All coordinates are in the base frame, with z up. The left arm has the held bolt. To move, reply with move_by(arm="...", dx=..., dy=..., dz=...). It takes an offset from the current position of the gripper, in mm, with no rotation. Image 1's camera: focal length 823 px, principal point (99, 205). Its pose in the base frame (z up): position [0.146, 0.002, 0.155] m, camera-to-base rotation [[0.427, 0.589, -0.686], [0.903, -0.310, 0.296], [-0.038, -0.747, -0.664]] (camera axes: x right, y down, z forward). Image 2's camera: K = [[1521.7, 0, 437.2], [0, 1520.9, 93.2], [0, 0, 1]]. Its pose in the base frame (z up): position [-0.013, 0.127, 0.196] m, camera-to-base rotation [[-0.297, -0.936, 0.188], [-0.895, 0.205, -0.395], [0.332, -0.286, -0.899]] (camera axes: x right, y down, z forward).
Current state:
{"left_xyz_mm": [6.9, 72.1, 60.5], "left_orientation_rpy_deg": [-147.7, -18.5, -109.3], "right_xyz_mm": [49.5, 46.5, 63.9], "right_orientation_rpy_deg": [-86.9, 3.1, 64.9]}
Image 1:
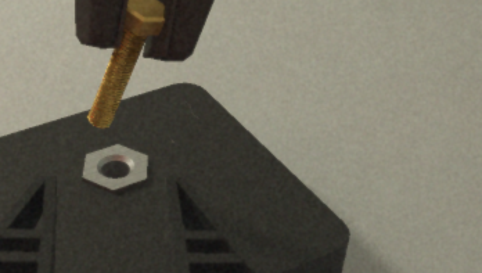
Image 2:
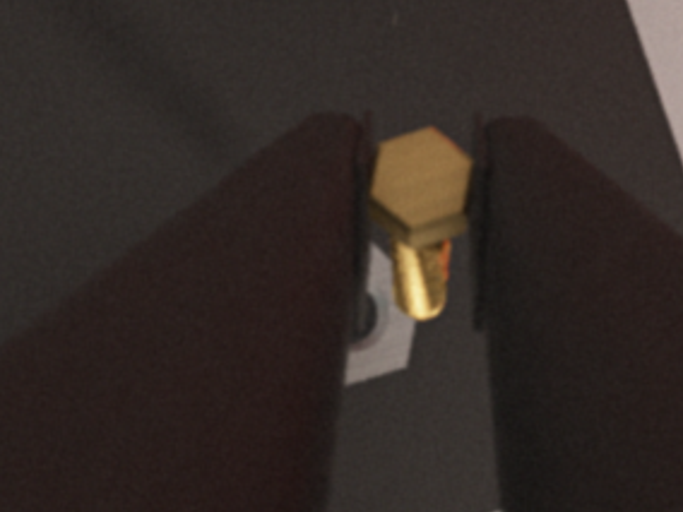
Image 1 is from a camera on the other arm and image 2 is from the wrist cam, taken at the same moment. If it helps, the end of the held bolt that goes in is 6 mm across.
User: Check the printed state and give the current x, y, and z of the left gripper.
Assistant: [6.9, 72.1, 60.5]
